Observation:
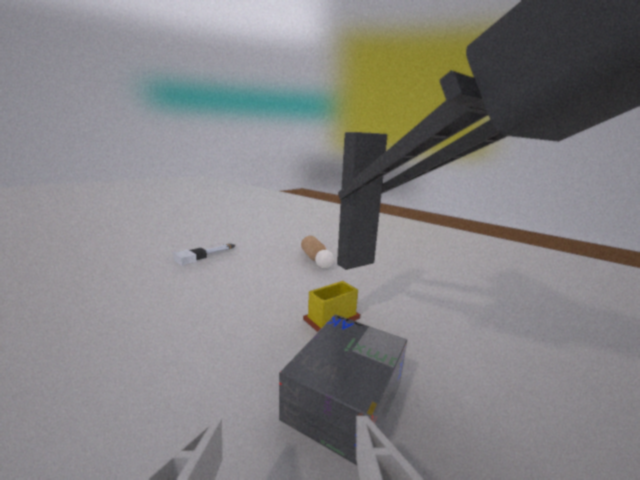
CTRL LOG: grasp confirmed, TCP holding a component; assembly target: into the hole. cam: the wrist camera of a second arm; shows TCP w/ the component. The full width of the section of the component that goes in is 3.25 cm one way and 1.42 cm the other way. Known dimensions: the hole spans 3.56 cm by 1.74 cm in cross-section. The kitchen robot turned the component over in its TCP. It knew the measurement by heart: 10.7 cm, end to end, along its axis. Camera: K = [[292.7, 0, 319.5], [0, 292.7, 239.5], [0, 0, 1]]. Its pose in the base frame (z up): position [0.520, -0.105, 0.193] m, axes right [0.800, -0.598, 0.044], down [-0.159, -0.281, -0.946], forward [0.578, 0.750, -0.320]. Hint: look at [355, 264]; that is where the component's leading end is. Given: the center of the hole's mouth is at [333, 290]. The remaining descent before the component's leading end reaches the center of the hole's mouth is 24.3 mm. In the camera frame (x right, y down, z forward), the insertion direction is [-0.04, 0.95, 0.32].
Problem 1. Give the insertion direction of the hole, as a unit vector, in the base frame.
[0.00, 0.00, -1.00]

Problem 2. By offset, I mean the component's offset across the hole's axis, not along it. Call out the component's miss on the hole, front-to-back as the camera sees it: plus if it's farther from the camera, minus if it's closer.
+5.8 mm

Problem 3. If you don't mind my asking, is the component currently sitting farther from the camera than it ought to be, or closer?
farther

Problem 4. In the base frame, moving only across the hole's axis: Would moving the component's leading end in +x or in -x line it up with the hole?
-x

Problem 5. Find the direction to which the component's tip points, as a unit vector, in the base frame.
[0.01, 0.00, -1.00]

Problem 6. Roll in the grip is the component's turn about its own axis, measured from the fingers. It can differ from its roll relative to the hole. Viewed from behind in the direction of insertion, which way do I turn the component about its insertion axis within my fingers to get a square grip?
Anticlockwise

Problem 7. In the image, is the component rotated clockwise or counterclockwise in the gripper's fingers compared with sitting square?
clockwise

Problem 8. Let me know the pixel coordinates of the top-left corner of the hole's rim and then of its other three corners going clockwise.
[311, 291], [342, 281], [355, 289], [323, 300]

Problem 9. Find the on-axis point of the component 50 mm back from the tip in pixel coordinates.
[360, 207]

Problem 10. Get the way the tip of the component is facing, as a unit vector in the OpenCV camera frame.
[-0.04, 0.95, 0.32]

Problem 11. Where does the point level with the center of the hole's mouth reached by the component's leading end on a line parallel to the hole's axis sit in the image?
[353, 289]

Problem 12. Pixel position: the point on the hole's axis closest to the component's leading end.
[335, 265]

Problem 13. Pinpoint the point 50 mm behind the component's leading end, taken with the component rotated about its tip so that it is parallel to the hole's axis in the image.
[360, 207]
